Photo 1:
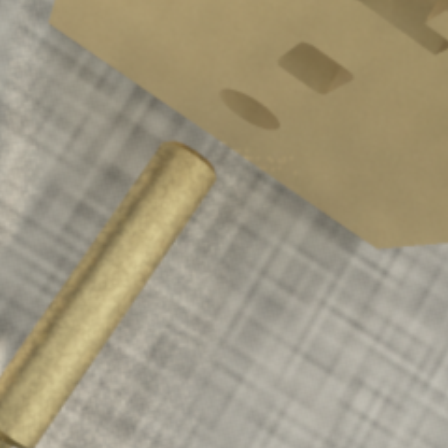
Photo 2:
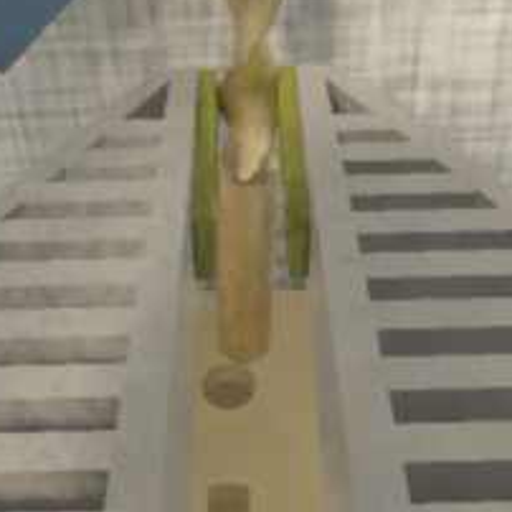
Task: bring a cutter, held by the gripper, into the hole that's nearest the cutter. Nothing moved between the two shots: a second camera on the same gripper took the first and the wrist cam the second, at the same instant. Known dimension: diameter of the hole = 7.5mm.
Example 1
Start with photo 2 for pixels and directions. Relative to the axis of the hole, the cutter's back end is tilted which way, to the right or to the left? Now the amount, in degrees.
1.6 degrees right

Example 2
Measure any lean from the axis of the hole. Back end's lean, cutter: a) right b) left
a

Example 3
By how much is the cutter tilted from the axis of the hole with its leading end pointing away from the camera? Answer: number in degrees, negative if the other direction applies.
0.5

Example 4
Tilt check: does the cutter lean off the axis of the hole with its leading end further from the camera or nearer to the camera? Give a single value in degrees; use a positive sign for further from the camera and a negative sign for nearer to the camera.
0.5

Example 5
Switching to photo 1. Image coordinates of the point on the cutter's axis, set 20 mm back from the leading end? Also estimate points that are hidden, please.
(88, 308)

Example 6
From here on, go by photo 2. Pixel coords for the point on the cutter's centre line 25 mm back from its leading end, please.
(245, 220)

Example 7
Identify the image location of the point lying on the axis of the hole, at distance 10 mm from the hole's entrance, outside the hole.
(226, 341)

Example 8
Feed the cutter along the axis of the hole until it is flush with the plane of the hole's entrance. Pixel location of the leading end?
(244, 376)

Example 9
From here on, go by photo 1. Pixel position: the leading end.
(192, 156)

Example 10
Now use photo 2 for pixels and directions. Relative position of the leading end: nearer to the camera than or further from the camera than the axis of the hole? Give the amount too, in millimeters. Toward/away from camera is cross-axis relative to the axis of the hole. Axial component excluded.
1.3 mm further

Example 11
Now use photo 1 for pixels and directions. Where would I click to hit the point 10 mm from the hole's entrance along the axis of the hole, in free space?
(200, 185)

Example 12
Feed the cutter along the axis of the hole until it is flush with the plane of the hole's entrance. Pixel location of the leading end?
(228, 100)

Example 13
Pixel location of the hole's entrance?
(249, 109)

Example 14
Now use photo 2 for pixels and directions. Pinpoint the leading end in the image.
(243, 343)

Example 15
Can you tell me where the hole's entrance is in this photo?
(228, 385)

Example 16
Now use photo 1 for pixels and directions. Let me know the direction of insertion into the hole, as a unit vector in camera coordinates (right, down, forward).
[0.54, -0.83, 0.13]

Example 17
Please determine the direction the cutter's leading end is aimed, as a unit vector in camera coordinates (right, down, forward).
[0.57, -0.81, 0.14]
